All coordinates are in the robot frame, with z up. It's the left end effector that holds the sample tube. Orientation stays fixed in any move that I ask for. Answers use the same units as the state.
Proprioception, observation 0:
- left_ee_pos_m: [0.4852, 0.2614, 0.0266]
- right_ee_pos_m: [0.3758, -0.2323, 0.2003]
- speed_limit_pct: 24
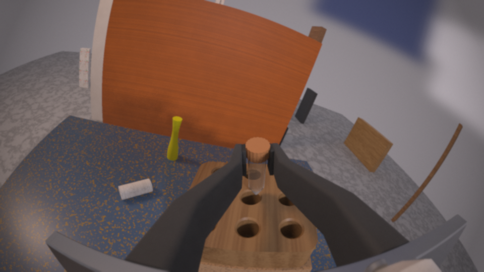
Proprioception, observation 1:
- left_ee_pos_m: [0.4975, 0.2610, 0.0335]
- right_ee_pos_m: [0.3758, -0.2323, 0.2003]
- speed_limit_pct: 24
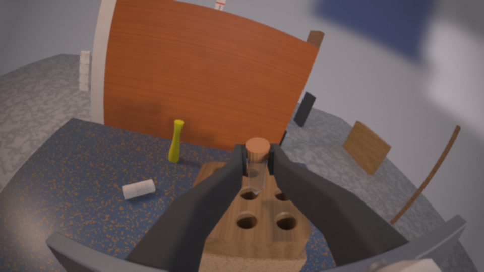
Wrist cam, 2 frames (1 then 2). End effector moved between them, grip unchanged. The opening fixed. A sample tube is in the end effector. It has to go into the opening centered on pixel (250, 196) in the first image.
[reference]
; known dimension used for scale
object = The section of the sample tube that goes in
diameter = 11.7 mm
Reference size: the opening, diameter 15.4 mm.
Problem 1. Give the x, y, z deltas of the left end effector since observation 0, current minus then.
[0.0123, -0.0004, 0.0069]

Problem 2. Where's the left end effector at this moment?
[0.4975, 0.2610, 0.0335]

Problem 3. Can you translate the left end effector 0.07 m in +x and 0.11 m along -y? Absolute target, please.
[0.5675, 0.1510, 0.0335]
